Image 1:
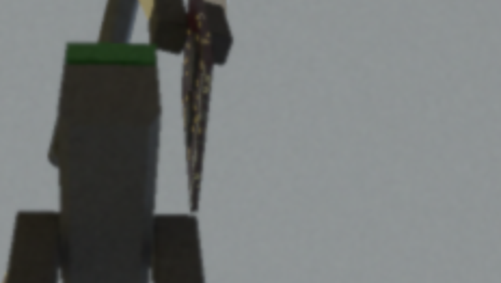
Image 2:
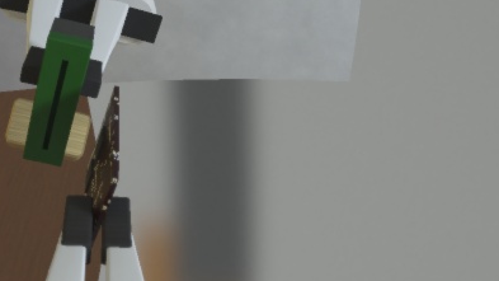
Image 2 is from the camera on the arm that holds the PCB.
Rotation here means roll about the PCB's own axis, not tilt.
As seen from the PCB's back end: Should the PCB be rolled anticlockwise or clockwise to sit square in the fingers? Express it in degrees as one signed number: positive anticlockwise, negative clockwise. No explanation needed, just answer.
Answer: 13

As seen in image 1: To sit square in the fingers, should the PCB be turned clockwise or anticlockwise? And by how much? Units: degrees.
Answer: 13° clockwise

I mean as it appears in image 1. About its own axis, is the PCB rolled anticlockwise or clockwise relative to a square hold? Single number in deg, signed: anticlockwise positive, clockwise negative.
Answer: 13
